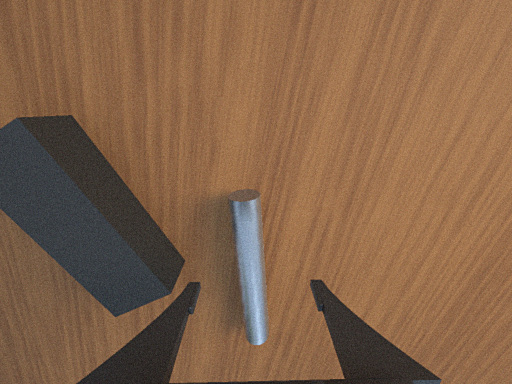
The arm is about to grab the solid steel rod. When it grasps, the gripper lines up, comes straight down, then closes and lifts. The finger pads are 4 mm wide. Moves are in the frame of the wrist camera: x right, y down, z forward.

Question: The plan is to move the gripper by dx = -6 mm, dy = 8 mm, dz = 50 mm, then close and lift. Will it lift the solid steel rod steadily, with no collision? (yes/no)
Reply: yes

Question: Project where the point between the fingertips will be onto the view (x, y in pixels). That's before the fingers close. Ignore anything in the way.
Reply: (247, 265)

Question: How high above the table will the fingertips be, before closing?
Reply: 9 mm

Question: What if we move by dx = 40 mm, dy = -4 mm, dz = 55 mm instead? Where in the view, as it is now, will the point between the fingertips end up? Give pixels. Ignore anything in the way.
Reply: (307, 248)
